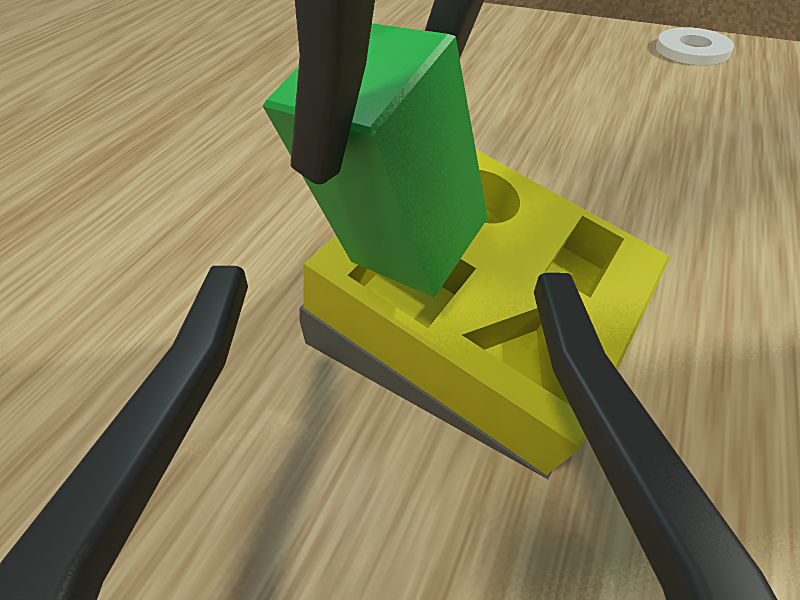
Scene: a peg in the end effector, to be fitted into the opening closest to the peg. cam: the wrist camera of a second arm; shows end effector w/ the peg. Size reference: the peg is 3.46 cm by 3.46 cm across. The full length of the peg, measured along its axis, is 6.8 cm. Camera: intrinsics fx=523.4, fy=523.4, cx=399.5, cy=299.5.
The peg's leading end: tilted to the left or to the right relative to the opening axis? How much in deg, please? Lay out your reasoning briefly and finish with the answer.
Leading end at (419, 242)
50 mm back along its center line: (377, 127)
If it were straight, that would be at (453, 118)
The difference has a component of 70.5 px to the left
At about 3.76 px/mm, that's 70.5 / 3.76 = 18.8 mm
Its rear end leans asin(18.8 / 50) = 22° that way, so its leading end points to the right
Answer: Right, 22 deg
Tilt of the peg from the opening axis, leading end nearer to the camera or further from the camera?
Further
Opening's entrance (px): (413, 271)
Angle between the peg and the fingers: 31 deg
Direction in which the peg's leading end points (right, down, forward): [0.25, 0.52, 0.82]
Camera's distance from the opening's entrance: 19.3 cm
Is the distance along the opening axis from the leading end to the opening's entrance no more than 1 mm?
No
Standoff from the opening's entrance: 16.4 mm
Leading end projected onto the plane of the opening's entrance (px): (411, 271)
